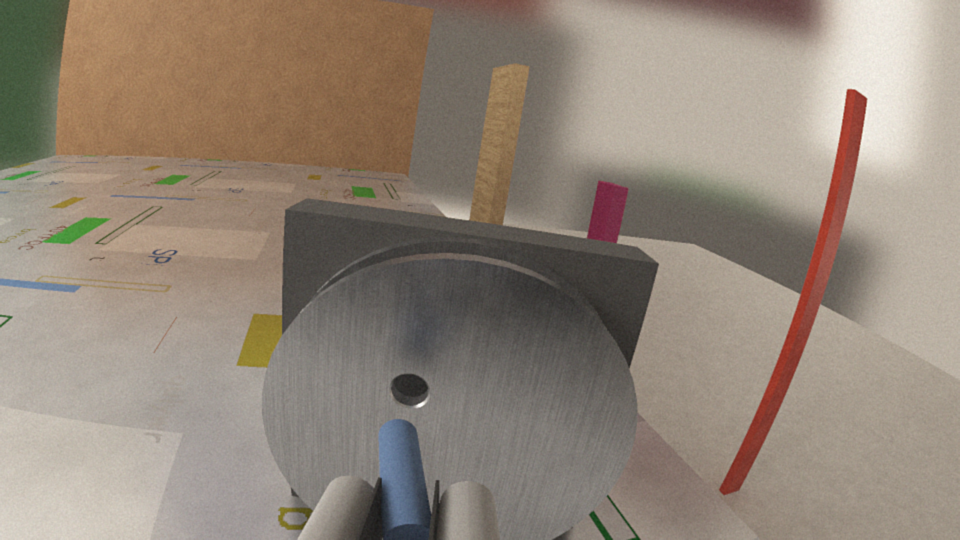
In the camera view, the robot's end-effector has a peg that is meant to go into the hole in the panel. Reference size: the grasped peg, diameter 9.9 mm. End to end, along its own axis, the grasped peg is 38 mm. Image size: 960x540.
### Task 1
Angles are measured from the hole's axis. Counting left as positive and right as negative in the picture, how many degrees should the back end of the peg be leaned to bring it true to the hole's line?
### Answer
9°
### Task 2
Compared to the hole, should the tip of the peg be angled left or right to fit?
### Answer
Right.
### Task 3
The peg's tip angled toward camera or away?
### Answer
away
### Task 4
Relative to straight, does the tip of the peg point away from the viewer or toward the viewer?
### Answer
away
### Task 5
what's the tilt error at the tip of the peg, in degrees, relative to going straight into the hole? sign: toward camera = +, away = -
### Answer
-6°
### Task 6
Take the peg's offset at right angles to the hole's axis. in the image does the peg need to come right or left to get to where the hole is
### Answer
right
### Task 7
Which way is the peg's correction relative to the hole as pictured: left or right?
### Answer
Right
